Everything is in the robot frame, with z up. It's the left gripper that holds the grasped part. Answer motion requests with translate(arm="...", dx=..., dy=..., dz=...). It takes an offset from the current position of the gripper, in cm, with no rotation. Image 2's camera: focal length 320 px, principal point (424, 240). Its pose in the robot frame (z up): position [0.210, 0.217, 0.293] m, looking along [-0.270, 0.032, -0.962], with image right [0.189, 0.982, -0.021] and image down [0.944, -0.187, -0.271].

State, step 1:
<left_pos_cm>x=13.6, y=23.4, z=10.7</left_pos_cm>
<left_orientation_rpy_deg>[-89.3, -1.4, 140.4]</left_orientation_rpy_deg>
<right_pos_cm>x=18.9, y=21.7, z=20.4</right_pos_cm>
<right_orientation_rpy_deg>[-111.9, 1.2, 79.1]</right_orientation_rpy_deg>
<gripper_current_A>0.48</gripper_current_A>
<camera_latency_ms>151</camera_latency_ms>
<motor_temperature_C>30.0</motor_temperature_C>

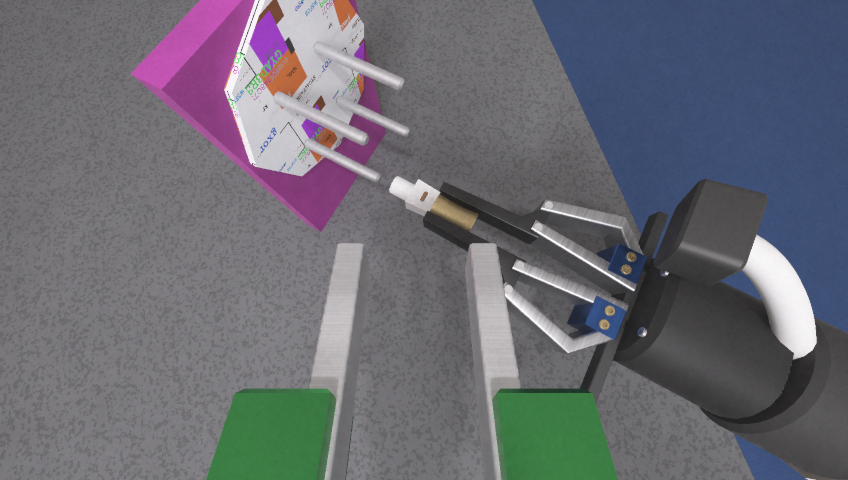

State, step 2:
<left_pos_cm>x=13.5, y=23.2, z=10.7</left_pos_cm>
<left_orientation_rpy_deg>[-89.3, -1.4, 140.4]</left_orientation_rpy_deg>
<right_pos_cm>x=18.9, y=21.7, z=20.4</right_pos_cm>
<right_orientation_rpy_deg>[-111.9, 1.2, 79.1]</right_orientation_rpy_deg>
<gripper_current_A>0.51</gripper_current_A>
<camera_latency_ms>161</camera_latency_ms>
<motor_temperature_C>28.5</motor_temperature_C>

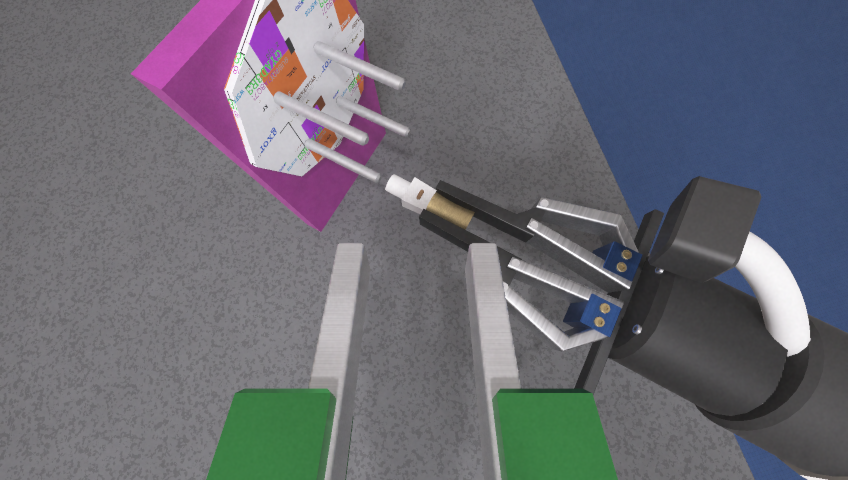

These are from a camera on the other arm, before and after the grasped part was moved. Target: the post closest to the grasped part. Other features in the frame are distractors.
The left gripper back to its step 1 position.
translate(arm="left", dx=0.1, dy=0.2, dz=0.0)
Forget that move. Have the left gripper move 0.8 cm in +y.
translate(arm="left", dx=0.0, dy=0.8, dz=0.0)
